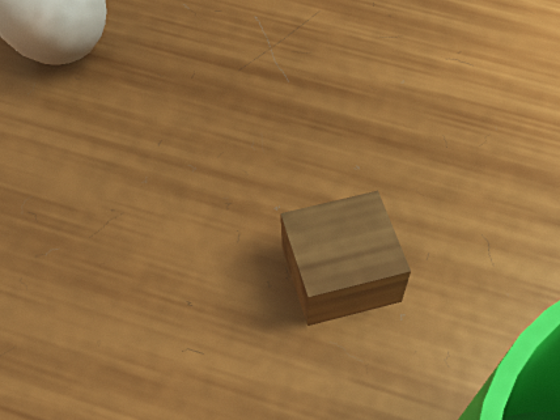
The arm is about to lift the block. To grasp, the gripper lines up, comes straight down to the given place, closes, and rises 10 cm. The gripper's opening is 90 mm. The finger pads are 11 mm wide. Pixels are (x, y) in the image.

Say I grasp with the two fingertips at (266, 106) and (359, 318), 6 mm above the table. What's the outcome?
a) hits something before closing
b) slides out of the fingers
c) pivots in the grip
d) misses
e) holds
e
